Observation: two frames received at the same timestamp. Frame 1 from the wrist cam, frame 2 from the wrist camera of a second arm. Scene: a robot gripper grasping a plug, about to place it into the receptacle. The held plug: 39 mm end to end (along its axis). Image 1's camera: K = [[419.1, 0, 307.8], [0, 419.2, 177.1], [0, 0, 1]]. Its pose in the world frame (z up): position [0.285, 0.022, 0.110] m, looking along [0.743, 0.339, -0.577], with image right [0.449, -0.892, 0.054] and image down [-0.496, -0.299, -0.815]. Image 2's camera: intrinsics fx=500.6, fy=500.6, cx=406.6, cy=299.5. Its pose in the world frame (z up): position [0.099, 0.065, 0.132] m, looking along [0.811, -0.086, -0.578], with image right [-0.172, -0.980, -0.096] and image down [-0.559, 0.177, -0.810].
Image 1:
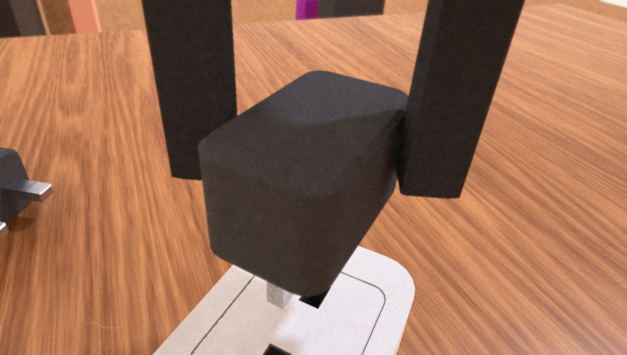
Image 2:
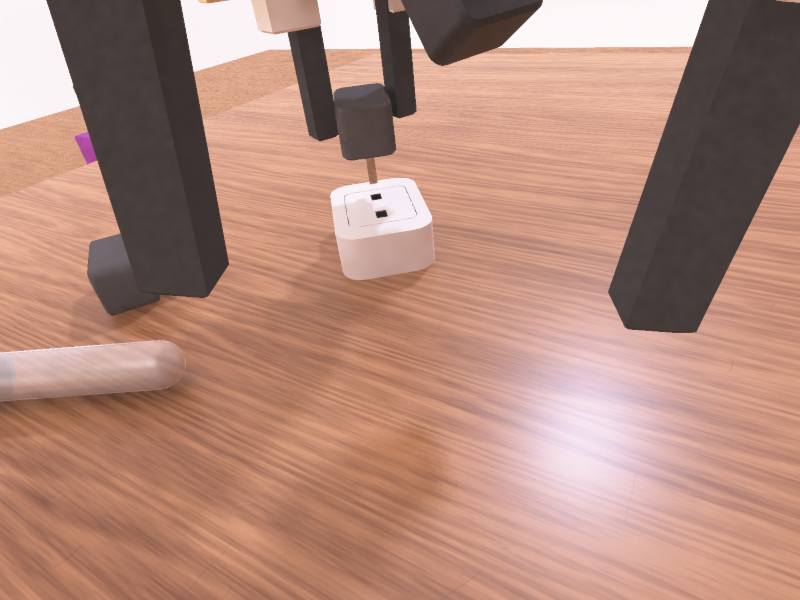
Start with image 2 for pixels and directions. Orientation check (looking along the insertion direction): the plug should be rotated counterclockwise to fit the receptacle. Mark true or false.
True

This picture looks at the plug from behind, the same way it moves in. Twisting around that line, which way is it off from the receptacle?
Clockwise.

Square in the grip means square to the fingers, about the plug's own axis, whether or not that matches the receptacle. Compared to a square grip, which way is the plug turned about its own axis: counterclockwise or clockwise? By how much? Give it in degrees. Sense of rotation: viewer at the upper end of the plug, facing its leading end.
clockwise, 26 deg

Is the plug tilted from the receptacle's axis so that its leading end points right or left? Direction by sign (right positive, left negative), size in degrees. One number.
0

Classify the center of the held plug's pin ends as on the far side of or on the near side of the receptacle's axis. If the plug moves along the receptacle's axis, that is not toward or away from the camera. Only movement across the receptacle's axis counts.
far side

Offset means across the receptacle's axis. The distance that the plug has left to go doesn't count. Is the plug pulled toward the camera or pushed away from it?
pushed
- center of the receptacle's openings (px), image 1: (295, 325)
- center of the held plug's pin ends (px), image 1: (307, 263)
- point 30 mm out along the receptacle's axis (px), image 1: (300, 233)
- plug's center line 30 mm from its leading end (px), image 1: (315, 156)
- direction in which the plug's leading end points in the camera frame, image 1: [-0.05, 0.81, 0.58]
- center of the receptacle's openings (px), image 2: (378, 205)
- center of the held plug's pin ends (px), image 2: (371, 173)
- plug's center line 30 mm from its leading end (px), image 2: (363, 114)
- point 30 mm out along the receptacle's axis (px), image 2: (370, 148)
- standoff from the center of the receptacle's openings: 14.7 mm
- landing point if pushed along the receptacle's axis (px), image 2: (375, 200)
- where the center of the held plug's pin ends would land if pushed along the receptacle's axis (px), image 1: (304, 304)

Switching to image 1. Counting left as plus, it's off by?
-2.0 mm
